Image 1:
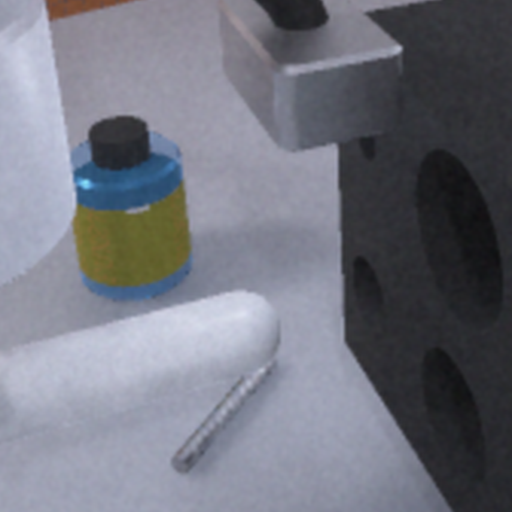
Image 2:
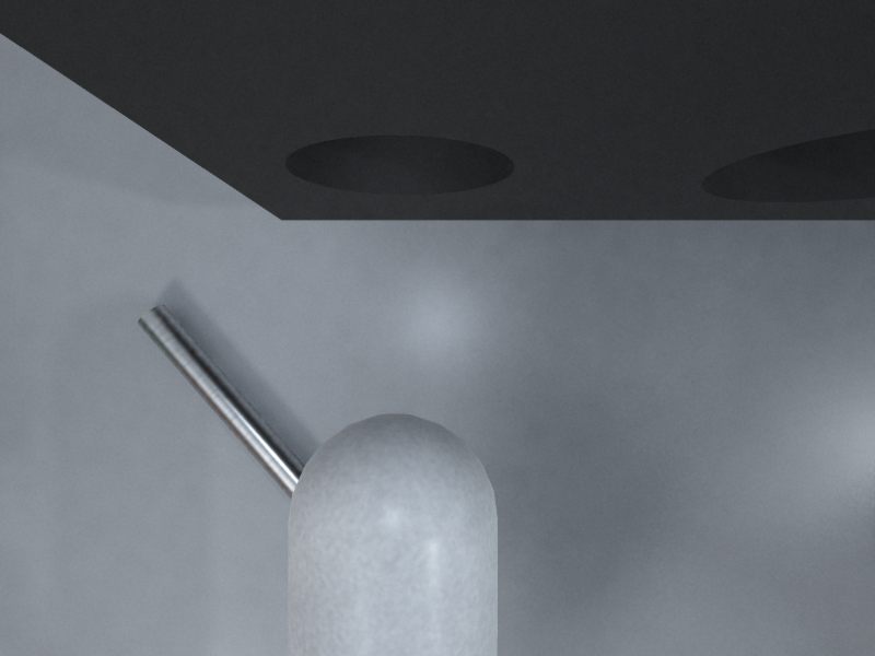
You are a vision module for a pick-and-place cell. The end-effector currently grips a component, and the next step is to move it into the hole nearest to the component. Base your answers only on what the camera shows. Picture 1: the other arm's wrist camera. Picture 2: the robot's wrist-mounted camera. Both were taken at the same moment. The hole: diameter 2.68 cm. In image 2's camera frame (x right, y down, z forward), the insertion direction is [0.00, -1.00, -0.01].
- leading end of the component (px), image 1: (278, 322)
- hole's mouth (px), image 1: (369, 298)
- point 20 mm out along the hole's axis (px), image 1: (308, 314)
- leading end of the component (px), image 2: (394, 416)
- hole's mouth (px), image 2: (401, 170)
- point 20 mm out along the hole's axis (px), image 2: (401, 339)
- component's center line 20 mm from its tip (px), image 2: (394, 583)
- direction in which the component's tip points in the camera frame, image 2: [0.00, -1.00, -0.01]
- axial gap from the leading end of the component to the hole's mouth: 2.92 cm
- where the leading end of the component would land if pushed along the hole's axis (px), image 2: (394, 171)
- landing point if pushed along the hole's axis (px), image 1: (368, 298)
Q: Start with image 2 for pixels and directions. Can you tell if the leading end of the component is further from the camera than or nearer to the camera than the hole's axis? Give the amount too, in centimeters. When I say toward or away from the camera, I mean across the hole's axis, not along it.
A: further, 0.06 cm
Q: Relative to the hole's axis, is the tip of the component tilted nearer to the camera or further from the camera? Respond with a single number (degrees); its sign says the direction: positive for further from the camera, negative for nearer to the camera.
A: 0
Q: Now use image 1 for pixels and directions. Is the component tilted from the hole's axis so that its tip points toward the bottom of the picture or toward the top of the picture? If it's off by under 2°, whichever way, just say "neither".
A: neither
